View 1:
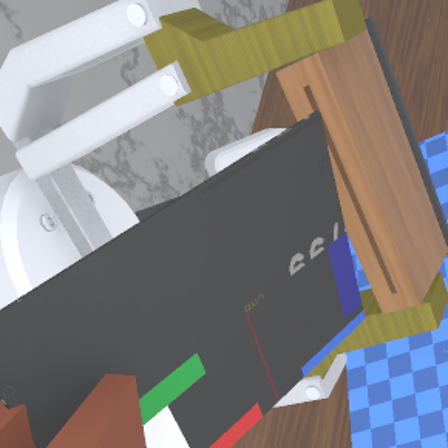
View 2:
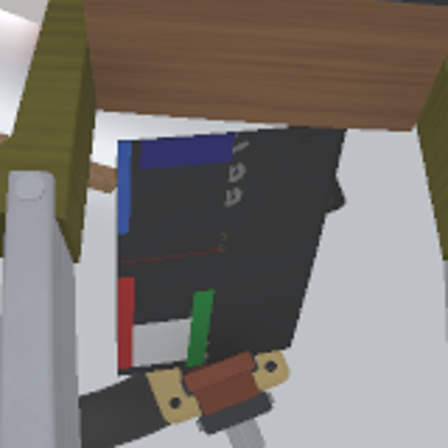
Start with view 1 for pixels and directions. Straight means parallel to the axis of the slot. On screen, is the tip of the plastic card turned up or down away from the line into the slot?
up
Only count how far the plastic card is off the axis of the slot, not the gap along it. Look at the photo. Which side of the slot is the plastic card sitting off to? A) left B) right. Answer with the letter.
B
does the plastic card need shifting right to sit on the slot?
no
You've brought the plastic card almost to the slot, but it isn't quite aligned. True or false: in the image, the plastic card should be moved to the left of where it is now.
True
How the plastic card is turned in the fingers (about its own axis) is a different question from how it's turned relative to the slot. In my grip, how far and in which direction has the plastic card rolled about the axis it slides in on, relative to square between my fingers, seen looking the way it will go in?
14° counterclockwise
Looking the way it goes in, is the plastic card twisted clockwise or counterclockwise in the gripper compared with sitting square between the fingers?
It's twisted counterclockwise in the gripper.
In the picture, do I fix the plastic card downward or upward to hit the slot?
Fix it upward in the picture.
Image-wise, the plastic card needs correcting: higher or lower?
Higher
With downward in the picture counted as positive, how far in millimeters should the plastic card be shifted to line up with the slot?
-2 mm
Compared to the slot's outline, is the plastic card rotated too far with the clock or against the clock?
with
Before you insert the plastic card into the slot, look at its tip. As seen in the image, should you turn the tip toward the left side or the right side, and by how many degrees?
The left side, 18 degrees
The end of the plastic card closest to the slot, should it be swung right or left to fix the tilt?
It should be swung left.
